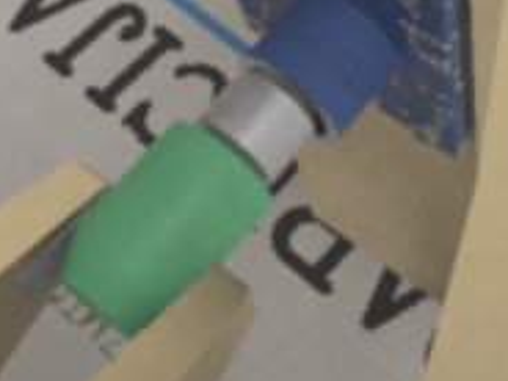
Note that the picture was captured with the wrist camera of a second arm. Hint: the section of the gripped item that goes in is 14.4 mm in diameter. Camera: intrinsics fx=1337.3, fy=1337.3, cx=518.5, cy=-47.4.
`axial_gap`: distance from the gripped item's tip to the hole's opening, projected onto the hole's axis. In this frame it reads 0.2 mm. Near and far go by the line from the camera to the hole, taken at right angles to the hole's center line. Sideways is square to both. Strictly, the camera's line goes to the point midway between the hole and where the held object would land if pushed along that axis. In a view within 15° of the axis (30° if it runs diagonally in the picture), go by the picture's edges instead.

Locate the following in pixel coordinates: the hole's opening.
[288, 101]
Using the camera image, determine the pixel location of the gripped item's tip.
[285, 93]
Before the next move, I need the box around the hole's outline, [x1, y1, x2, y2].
[249, 66, 327, 135]
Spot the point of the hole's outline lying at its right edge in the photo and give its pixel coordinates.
[325, 134]
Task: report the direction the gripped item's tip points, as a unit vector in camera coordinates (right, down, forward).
[0.57, -0.68, 0.46]
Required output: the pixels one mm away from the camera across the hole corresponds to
1.9
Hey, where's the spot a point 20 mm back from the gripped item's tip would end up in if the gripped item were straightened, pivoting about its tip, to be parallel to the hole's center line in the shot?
[194, 196]
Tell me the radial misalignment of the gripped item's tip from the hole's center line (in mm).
3
